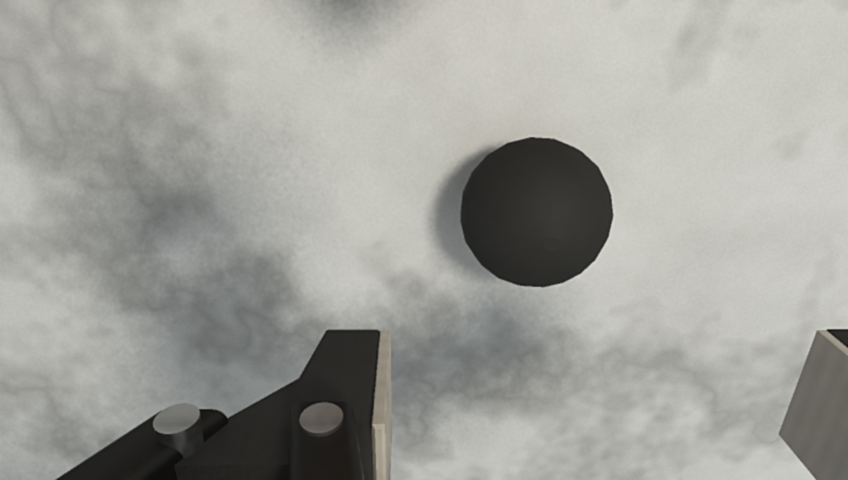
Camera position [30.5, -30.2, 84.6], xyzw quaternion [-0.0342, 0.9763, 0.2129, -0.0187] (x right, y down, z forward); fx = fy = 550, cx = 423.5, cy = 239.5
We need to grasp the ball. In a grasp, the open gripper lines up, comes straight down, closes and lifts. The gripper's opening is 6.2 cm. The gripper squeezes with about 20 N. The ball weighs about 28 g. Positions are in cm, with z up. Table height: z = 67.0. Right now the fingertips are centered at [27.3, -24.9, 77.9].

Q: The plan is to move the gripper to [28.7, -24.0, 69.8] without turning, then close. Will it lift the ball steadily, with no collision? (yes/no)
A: no

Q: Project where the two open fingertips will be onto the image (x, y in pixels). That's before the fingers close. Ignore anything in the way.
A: [353, 224] and [566, 224]

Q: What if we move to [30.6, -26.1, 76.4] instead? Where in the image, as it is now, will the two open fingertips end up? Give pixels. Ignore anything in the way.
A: [201, 257] and [576, 257]

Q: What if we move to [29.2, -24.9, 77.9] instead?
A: [267, 379] and [678, 378]
